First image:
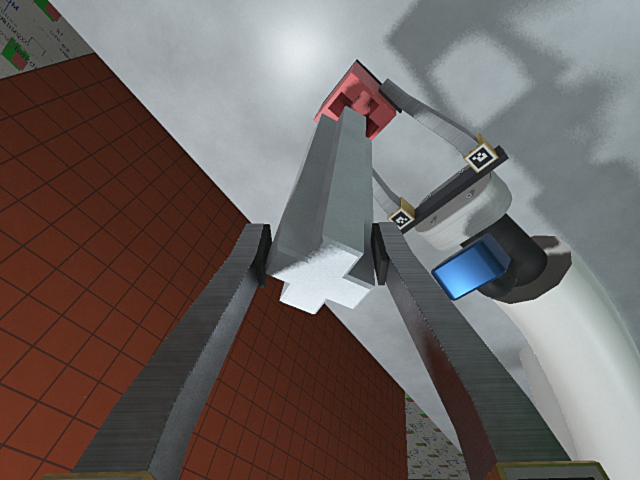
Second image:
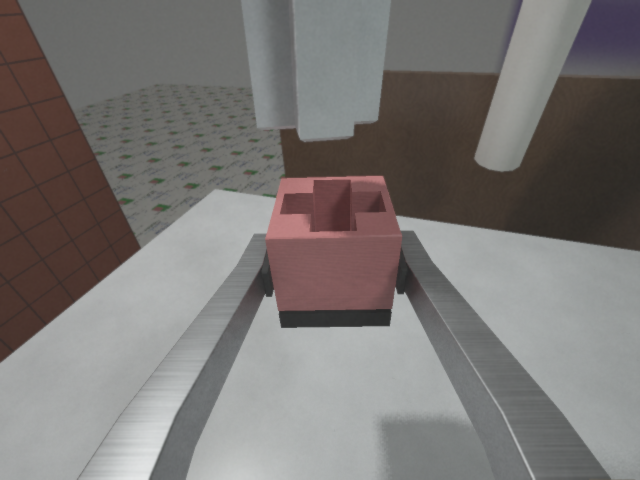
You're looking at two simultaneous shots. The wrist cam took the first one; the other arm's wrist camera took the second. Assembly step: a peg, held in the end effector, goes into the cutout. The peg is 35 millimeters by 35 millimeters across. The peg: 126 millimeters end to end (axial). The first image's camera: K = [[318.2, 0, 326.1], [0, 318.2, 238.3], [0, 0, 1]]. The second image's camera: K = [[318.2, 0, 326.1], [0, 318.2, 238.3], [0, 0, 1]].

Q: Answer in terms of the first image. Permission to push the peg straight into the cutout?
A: No. Tilt the peg's rear end 3.2° to the left, pivoting on its leading end. Twist it 12.4° clockwise, as seen from its rear end. Move the peg 4.1 mm to the right and 3.4 mm toward the viewer. Then slide it straight in.

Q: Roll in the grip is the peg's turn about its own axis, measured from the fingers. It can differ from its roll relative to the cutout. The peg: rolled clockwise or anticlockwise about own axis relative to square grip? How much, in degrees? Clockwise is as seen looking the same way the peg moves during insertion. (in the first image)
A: clockwise, 26.5°

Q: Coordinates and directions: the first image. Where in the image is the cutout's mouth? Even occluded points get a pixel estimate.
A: (353, 117)

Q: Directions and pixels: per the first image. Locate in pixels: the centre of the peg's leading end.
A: (342, 135)

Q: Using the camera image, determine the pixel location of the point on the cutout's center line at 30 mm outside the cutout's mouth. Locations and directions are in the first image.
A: (349, 134)

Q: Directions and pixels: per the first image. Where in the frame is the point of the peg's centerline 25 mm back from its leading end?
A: (339, 152)

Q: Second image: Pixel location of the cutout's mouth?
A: (332, 202)

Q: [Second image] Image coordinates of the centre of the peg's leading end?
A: (314, 119)

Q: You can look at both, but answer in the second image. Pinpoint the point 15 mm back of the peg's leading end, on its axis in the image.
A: (314, 64)

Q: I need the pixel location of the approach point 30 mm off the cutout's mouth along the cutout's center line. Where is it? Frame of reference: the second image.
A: (330, 113)

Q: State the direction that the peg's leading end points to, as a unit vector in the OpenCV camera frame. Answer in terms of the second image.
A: [-0.01, 0.78, 0.63]

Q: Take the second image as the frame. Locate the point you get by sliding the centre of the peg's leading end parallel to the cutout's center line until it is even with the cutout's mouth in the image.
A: (318, 199)

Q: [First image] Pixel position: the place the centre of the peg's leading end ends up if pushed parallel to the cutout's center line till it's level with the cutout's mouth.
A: (346, 120)

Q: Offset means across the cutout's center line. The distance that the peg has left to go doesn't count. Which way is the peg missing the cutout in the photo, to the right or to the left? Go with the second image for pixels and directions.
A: It's missing it to the left.

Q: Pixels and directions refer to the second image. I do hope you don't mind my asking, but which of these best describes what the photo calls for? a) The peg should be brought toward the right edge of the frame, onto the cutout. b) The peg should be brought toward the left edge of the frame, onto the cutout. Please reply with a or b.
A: a

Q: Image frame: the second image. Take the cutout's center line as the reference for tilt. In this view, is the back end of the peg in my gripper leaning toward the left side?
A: No

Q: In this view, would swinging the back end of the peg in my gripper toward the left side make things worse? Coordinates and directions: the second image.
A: No
